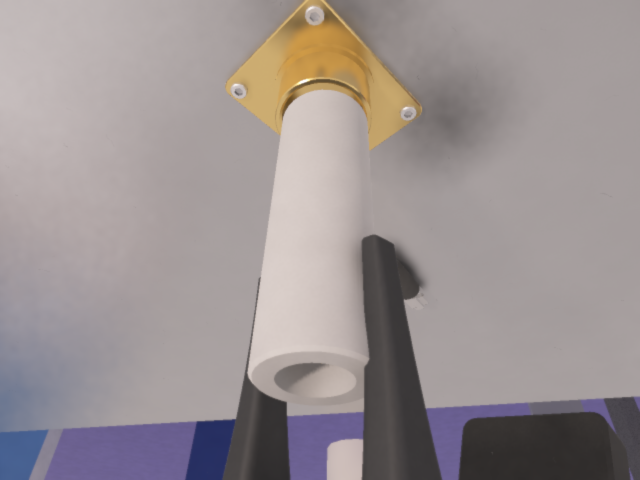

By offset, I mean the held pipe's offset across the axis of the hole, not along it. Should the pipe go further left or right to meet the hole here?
left

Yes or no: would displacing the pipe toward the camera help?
No

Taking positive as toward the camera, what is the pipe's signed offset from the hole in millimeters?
+5.9 mm
